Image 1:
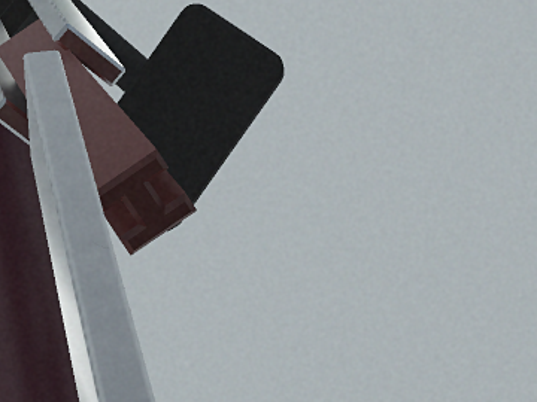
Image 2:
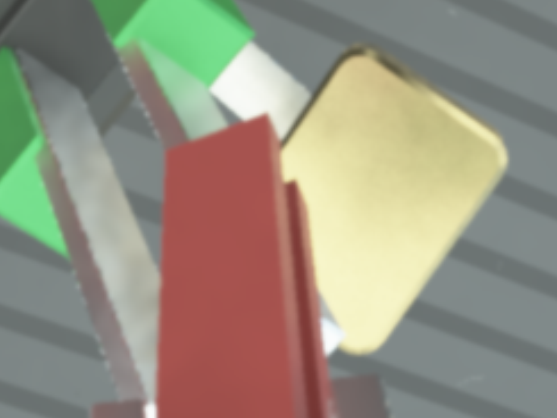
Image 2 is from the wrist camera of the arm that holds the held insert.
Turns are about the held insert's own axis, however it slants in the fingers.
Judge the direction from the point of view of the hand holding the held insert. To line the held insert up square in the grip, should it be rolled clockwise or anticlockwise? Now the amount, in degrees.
clockwise, 17°
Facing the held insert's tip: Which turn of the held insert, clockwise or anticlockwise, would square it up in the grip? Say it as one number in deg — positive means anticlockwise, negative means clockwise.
17
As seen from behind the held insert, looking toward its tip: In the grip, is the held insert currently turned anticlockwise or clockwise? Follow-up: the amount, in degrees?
anticlockwise, 17°
